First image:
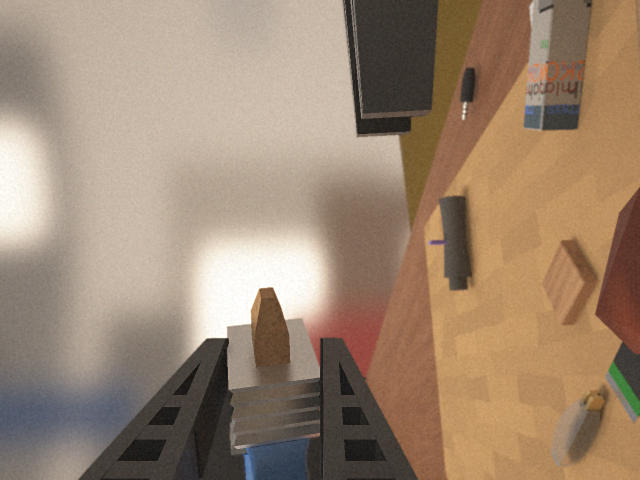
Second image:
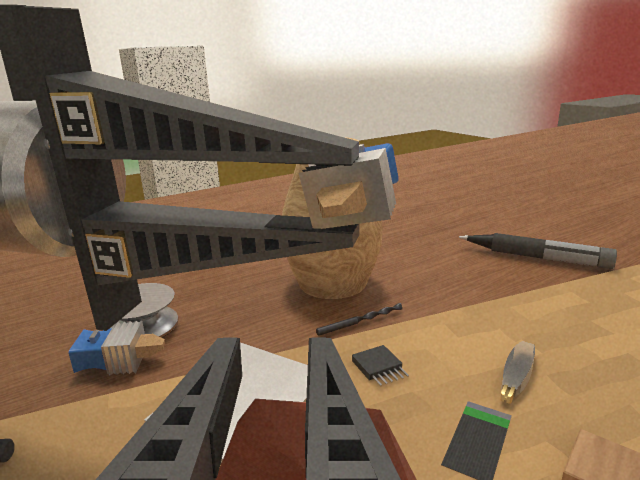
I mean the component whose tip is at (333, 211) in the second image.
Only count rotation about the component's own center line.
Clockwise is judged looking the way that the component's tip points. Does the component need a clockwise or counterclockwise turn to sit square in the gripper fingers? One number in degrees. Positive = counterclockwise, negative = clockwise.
12

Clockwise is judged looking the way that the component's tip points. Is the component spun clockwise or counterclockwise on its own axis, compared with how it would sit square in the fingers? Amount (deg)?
12° clockwise

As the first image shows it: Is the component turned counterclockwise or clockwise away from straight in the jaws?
counterclockwise

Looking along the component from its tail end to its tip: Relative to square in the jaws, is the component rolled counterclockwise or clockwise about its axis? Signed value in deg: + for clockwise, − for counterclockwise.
12
